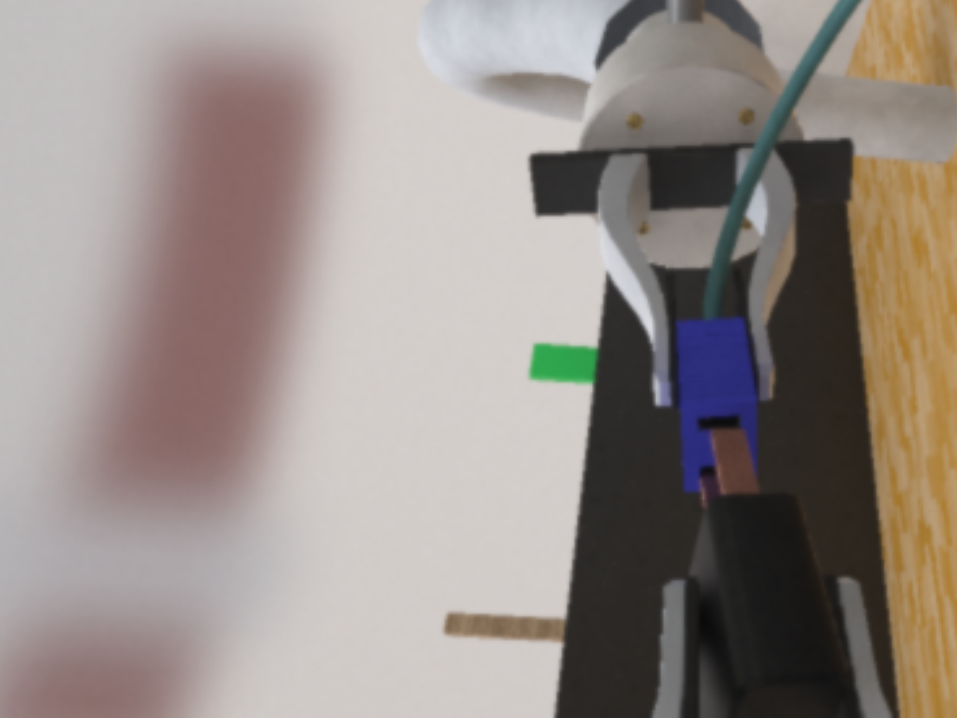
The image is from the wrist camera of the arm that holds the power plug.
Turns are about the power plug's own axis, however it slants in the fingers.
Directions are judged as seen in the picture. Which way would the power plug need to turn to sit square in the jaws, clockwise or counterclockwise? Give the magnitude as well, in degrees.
Counterclockwise, 11°

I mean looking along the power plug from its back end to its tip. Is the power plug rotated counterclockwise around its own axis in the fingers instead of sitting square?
No

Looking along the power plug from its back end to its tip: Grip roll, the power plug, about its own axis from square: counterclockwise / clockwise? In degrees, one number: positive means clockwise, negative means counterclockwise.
11
